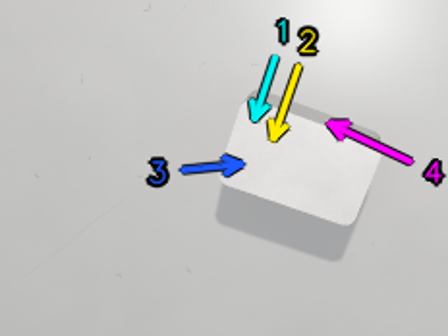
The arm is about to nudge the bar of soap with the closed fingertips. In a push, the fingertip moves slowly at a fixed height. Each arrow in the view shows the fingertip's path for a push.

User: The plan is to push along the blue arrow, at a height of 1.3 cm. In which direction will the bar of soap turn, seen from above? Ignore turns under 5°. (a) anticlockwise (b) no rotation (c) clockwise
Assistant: b

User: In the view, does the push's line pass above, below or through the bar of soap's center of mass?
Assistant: Through it

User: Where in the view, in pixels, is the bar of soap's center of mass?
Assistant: (301, 157)

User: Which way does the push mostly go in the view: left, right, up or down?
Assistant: right
